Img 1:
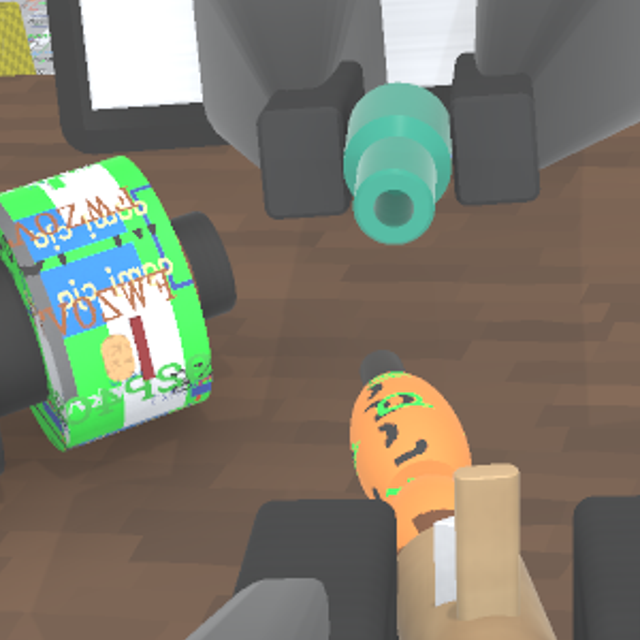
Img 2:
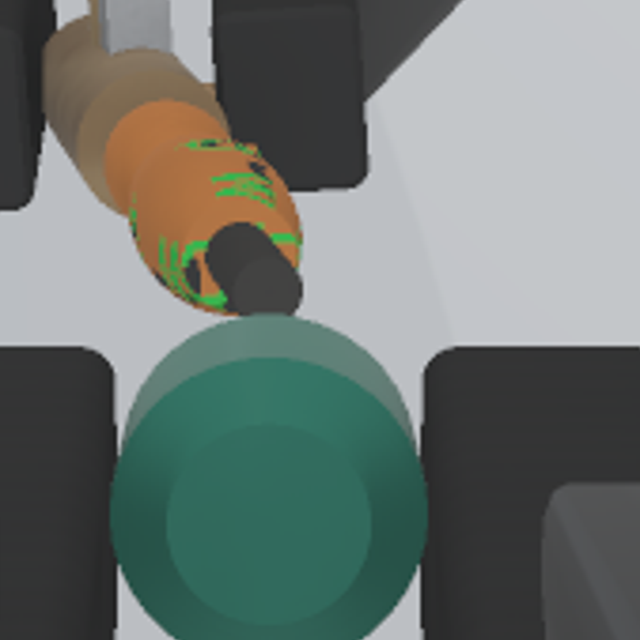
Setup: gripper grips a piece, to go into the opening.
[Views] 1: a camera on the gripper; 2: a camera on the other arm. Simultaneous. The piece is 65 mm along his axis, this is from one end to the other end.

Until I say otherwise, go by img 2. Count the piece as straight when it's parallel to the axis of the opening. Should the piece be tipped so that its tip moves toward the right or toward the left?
Its tip should move toward the left.
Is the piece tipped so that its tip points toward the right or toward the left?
Its tip points toward the right.
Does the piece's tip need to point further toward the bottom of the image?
No
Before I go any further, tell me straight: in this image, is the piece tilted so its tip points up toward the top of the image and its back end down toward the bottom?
No
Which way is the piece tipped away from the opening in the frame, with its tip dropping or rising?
dropping
